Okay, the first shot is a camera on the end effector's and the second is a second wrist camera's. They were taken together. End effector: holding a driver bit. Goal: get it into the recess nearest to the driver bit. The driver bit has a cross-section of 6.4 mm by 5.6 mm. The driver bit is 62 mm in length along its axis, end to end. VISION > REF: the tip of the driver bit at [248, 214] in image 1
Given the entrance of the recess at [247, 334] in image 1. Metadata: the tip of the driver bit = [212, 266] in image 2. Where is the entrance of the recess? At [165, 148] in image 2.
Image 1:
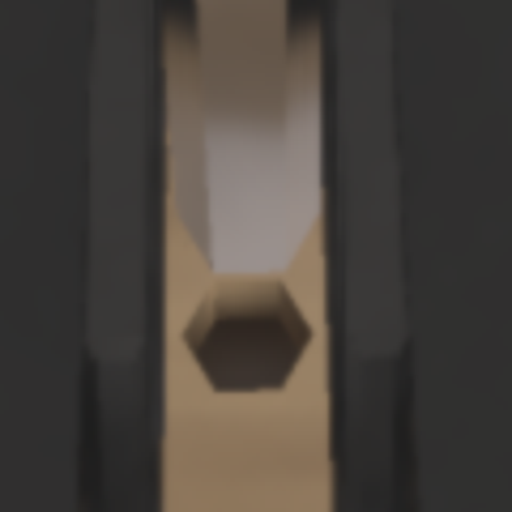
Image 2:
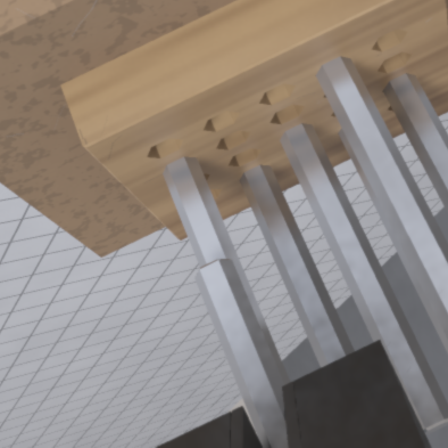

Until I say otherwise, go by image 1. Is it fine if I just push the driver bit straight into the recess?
Yes. It's lined up and straight, so slide it straight in.
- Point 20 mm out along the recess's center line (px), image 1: [246, 222]
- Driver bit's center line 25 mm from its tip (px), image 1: [243, 35]
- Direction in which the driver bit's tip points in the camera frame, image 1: [-0.02, 0.35, 0.94]
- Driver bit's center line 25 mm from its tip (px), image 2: [276, 424]
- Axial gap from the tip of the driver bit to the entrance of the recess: 21.4 mm
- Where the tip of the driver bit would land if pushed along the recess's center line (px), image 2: [164, 148]
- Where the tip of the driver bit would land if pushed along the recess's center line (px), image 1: [249, 335]
